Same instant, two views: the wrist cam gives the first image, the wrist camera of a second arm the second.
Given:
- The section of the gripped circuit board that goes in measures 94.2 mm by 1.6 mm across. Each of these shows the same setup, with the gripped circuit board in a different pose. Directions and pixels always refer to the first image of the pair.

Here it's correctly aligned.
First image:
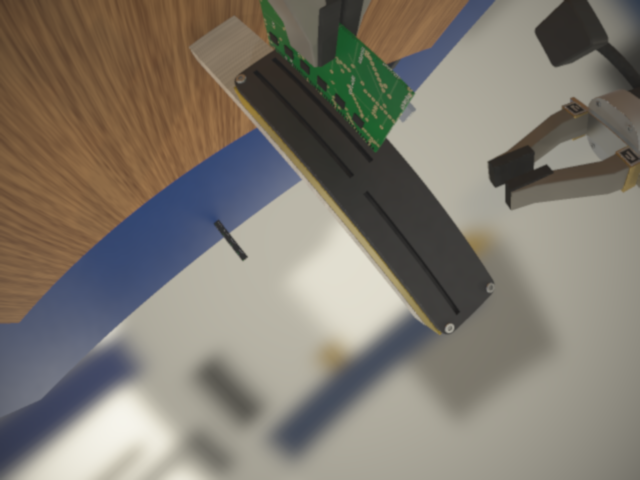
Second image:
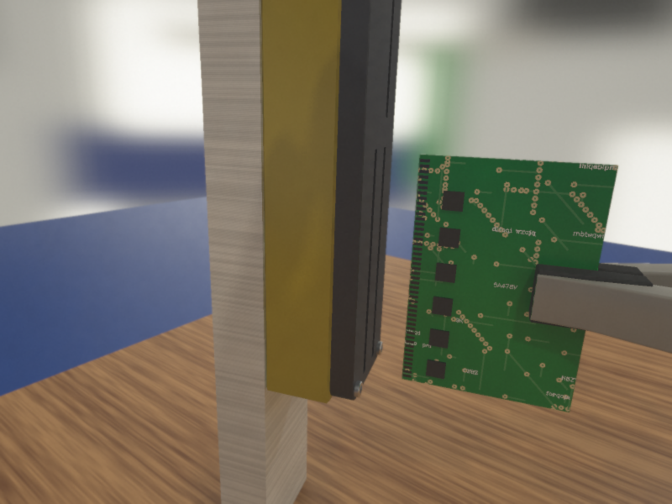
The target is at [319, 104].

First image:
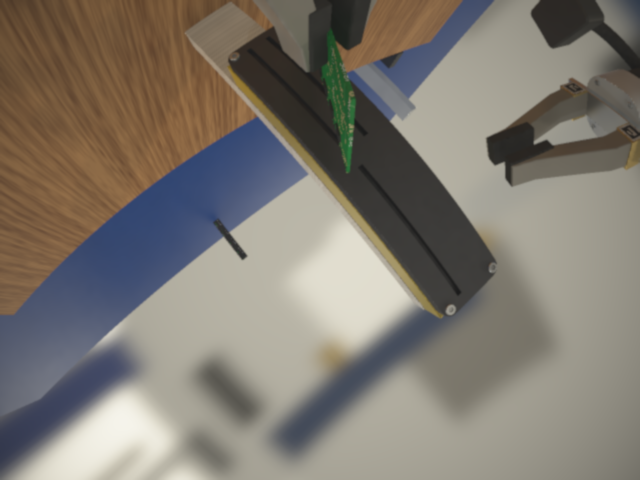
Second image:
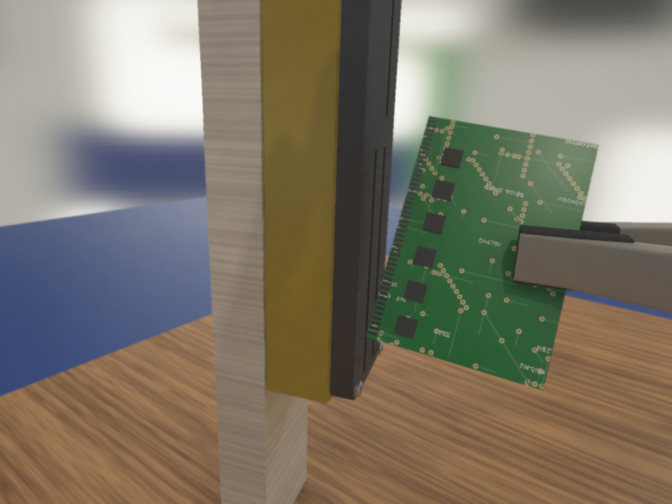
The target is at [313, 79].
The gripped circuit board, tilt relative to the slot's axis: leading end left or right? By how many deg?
5 degrees right
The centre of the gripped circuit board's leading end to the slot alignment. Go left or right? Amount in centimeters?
0.9 cm left
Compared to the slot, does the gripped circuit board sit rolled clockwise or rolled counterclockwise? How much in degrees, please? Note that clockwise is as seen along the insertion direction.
28 degrees clockwise
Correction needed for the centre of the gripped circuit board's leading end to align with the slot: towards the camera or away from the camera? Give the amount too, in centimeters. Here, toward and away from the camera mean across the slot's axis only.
1.8 cm away
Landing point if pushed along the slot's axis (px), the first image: [327, 104]
